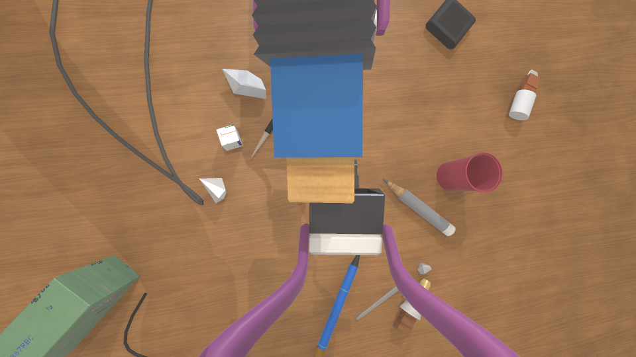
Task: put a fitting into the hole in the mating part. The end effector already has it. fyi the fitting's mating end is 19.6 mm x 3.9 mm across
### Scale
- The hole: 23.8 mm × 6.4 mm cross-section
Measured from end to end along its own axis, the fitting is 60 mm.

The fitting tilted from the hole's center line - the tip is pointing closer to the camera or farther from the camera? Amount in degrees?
3 degrees closer
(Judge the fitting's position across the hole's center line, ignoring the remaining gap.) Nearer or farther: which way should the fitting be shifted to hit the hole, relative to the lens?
Farther
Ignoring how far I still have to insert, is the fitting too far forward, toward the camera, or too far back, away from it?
It's too far forward.
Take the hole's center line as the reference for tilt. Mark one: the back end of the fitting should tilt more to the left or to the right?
right
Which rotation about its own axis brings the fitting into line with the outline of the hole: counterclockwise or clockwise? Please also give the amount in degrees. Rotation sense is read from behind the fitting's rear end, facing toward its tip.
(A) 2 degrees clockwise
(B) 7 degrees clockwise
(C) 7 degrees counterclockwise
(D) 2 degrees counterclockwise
C
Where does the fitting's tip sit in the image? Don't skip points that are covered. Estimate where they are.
(321, 201)
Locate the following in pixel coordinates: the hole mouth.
(346, 190)
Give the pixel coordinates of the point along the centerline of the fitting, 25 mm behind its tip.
(320, 116)
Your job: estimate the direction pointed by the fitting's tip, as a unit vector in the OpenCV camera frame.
[0.02, 0.99, 0.16]
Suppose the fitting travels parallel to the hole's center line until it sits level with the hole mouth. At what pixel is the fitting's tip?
(321, 205)
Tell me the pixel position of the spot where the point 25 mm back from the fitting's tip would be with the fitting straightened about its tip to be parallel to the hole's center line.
(322, 116)
